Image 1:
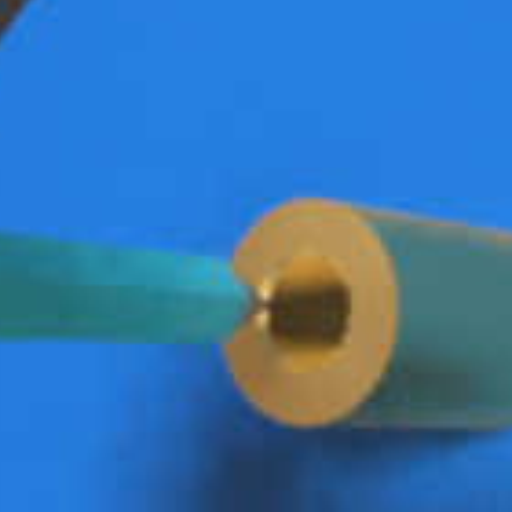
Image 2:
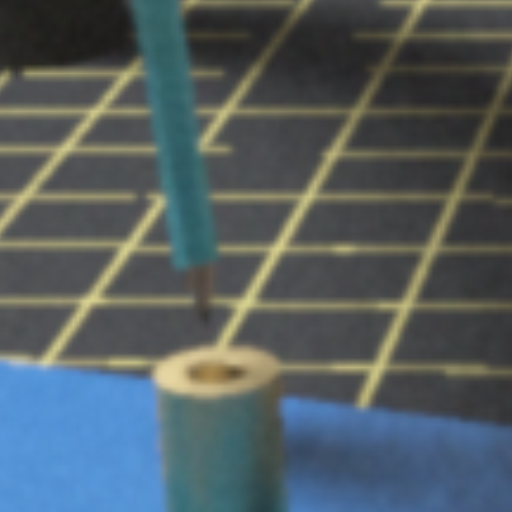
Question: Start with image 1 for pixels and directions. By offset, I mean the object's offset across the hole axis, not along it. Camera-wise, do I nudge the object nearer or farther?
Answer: farther
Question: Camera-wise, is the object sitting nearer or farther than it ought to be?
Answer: nearer
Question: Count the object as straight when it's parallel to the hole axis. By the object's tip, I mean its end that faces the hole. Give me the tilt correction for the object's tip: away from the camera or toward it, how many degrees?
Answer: Toward the camera, 14.7°
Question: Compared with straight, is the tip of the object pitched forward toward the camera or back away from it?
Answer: The tip is pitched back away from the camera.
